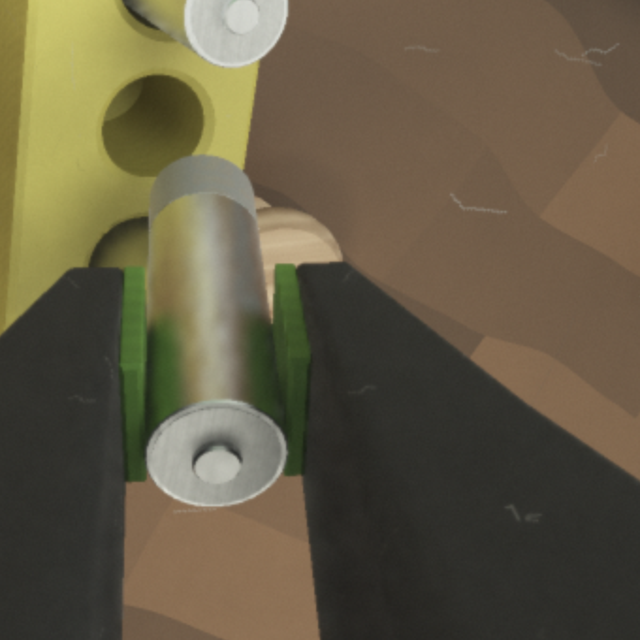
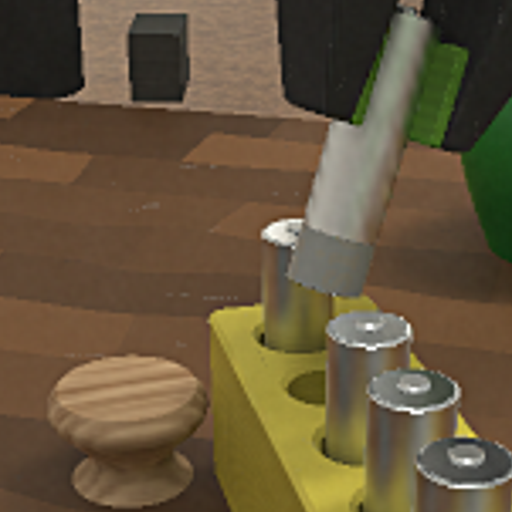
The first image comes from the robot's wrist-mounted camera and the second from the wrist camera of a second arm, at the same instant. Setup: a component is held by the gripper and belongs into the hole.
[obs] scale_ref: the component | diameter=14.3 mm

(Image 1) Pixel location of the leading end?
[201, 199]
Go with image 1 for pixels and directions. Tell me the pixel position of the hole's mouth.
[157, 129]
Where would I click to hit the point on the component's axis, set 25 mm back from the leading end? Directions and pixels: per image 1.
[208, 307]
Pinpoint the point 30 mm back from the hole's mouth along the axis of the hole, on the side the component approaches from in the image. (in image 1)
[239, 205]
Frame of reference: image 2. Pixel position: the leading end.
[323, 287]
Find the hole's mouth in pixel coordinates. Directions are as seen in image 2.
[329, 382]
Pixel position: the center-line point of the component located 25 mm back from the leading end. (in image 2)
[362, 155]
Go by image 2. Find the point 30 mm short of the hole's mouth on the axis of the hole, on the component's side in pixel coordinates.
[332, 234]
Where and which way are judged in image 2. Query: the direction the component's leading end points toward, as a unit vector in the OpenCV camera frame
[-0.27, 0.91, 0.30]
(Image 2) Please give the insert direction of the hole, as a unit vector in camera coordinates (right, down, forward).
[0.00, 0.83, 0.55]
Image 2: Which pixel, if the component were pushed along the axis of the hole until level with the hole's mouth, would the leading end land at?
[322, 374]
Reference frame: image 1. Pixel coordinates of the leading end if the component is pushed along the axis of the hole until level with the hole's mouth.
[156, 154]
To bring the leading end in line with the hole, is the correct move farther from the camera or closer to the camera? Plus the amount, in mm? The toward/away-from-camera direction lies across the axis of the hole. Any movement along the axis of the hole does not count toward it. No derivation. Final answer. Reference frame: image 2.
4 mm closer
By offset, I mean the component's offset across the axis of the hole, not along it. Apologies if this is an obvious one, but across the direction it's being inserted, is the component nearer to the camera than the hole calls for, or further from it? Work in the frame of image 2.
further
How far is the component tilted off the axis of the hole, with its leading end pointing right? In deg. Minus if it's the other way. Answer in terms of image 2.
-15
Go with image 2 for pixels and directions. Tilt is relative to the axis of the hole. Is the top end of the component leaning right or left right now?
Right
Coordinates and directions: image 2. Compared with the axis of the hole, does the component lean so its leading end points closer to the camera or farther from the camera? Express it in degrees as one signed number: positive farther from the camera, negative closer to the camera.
-16
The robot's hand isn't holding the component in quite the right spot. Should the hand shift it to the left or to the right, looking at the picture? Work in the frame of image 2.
It should shift it to the right.
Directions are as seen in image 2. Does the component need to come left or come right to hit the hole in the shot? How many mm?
Right, 1 mm
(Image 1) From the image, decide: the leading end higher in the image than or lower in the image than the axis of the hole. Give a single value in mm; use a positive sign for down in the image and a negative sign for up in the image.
4
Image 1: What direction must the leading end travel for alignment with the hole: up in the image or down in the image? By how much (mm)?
4 mm up
